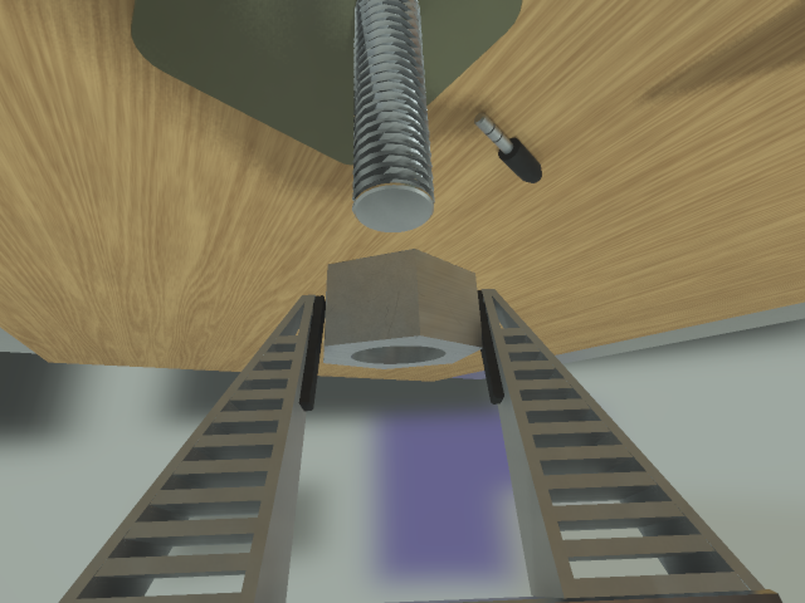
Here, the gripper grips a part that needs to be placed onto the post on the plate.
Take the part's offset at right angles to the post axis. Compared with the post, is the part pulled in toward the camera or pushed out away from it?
Pushed out

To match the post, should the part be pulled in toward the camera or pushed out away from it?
Pulled in

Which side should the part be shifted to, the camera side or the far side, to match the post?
The camera side, 6 mm.
